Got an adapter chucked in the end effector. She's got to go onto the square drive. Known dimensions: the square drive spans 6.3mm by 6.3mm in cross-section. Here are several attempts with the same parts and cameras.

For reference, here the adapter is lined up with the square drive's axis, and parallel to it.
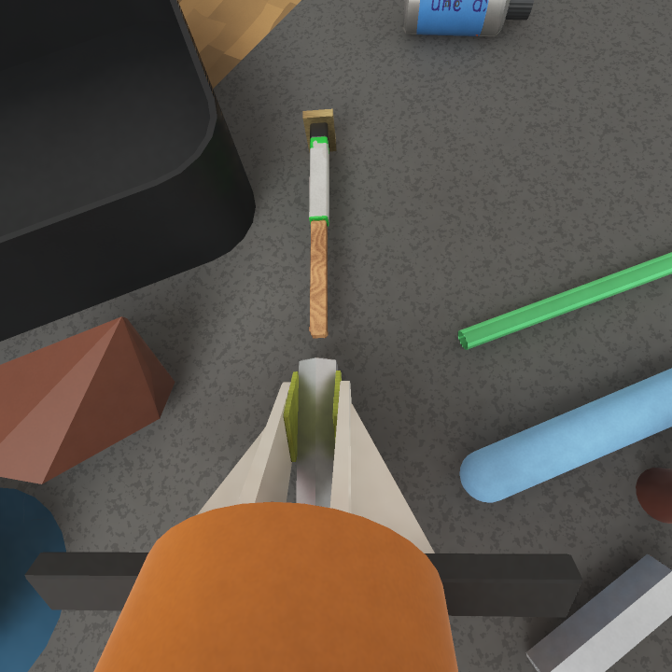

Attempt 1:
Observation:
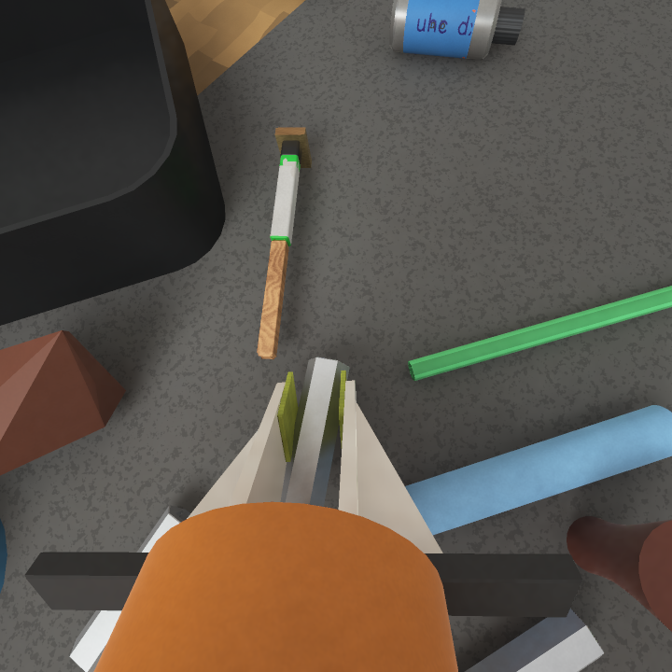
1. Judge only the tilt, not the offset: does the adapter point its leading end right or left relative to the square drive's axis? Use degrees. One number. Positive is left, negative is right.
-7.0

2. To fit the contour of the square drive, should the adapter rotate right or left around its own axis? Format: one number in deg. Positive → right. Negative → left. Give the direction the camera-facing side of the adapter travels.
31.0

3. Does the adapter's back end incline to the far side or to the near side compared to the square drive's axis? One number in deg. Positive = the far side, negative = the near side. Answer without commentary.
2.0

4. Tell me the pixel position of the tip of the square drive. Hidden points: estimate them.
x=266, y=357

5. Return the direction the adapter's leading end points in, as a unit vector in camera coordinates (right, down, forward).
[0.19, -0.94, 0.28]

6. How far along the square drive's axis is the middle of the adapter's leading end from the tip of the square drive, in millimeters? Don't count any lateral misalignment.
1.5 mm

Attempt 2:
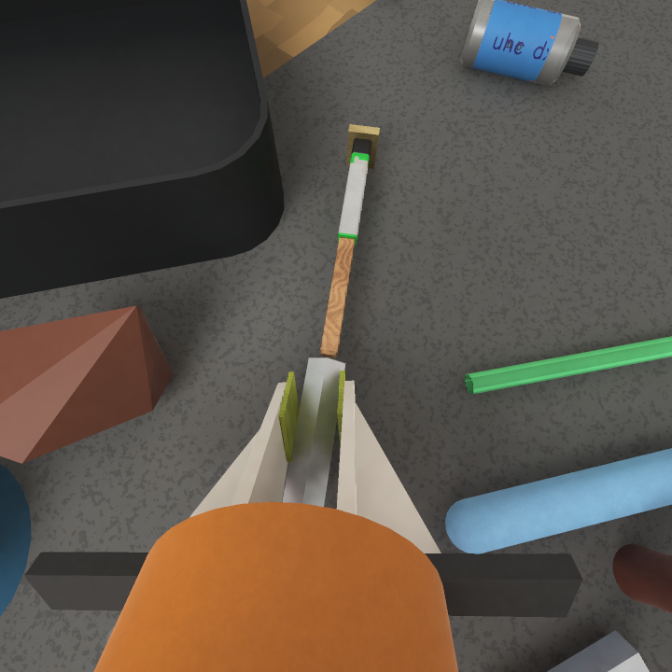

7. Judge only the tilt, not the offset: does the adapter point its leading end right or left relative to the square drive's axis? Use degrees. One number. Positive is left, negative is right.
-0.4

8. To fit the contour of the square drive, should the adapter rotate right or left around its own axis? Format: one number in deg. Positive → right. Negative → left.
0.0

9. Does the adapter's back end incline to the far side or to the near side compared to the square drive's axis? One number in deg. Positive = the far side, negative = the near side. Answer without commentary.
0.0

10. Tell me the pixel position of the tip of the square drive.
x=328, y=355

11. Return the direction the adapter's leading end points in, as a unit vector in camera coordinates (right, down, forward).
[0.15, -0.93, 0.32]

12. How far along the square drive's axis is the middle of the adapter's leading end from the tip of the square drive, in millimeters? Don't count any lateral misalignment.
2.7 mm

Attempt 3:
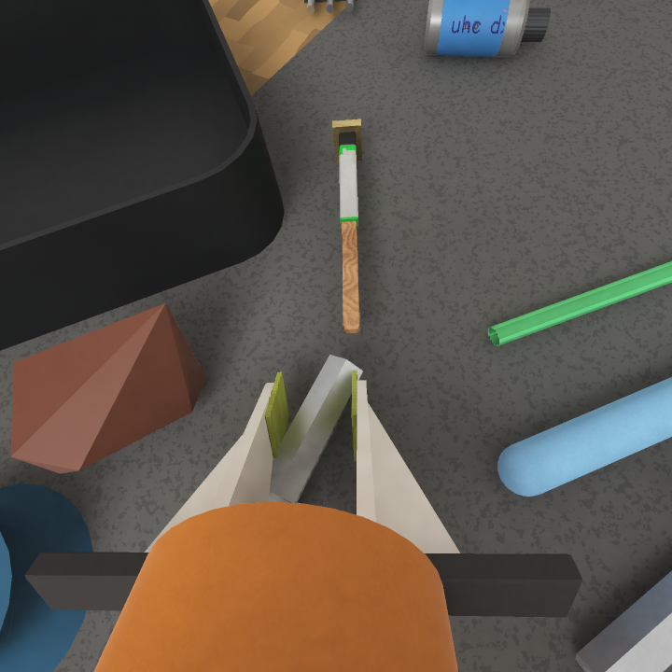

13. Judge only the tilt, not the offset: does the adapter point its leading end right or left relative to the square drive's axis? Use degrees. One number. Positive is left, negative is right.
-27.8

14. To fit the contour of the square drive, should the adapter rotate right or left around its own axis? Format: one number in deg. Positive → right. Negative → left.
-4.8

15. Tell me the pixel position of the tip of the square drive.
x=351, y=331

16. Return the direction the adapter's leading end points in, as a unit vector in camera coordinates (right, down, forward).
[0.46, -0.82, 0.33]

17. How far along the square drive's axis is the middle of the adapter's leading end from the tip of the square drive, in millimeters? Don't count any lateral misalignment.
13.6 mm

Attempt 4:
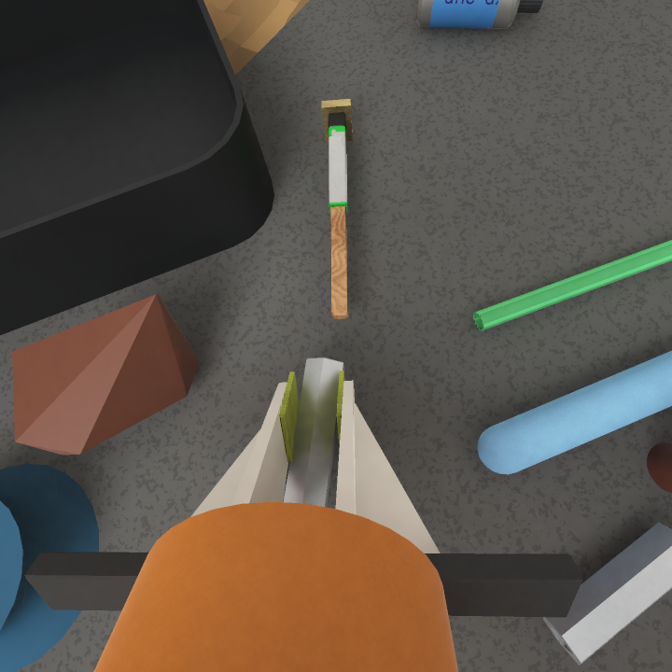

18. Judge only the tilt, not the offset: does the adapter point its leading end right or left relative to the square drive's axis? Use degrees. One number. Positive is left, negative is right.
-8.1

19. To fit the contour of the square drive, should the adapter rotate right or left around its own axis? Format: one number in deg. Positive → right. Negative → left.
0.0

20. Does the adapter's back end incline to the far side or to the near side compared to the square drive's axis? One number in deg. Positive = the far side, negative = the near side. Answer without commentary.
0.2

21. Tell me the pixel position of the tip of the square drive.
x=340, y=317

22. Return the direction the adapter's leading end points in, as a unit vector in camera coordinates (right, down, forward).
[0.13, -0.94, 0.31]

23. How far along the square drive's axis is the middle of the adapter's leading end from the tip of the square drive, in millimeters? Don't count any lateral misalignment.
19.1 mm

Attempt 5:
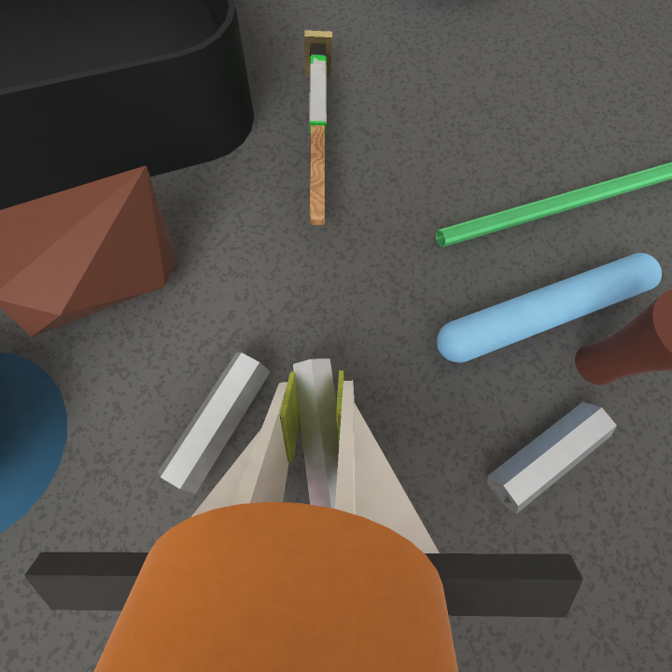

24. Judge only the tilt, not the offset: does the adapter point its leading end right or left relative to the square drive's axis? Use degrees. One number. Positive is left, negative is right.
8.1

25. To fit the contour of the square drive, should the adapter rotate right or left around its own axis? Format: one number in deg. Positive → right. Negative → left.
2.9

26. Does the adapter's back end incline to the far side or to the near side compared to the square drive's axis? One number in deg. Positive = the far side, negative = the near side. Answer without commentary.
2.1

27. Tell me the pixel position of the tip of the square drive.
x=317, y=222

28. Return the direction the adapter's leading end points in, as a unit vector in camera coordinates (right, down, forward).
[-0.15, -0.95, 0.27]

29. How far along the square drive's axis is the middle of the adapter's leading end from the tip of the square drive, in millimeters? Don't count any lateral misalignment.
61.2 mm

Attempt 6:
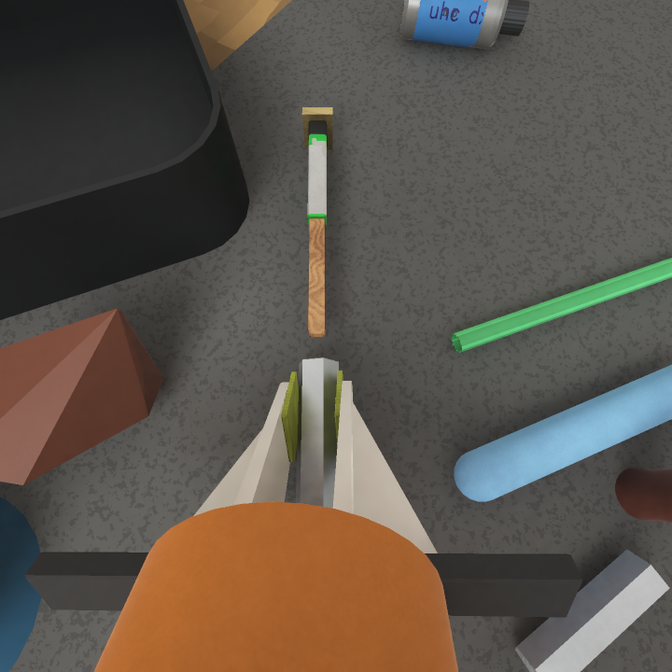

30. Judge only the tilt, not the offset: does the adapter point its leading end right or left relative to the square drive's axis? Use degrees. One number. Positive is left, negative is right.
0.0

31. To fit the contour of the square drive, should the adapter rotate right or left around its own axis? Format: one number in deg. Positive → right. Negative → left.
-15.1

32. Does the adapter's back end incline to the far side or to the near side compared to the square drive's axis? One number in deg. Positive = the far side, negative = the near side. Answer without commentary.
0.0

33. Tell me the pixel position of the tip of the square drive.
x=316, y=335

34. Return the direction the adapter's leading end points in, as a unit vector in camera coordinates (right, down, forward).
[-0.01, -0.95, 0.32]

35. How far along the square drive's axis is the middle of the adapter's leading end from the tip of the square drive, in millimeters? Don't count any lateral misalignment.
10.2 mm

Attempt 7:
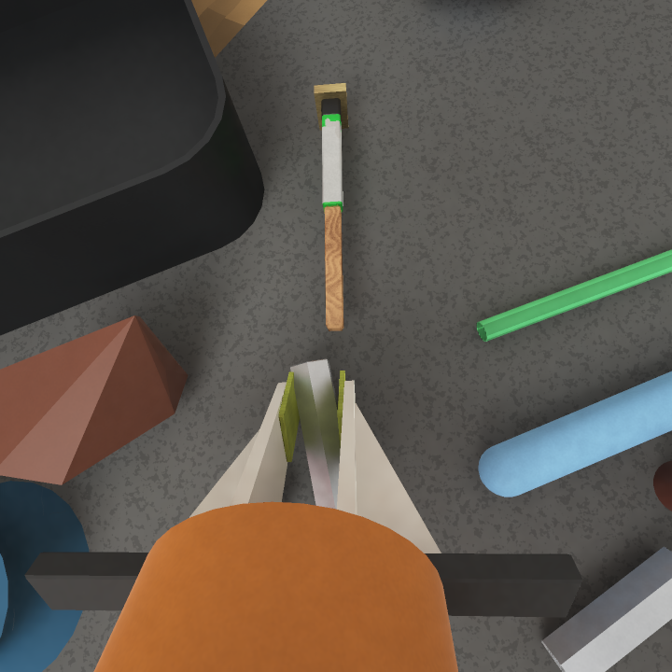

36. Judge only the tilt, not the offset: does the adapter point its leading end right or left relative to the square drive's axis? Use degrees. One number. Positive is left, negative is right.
10.9

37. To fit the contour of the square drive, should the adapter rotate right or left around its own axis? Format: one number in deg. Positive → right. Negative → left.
0.0

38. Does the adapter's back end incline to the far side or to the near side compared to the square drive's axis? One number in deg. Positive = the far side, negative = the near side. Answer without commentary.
4.0

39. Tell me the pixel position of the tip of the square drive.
x=334, y=329

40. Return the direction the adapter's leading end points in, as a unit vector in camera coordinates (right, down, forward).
[-0.20, -0.96, 0.17]

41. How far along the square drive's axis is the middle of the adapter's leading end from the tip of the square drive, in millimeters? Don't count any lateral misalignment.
12.2 mm
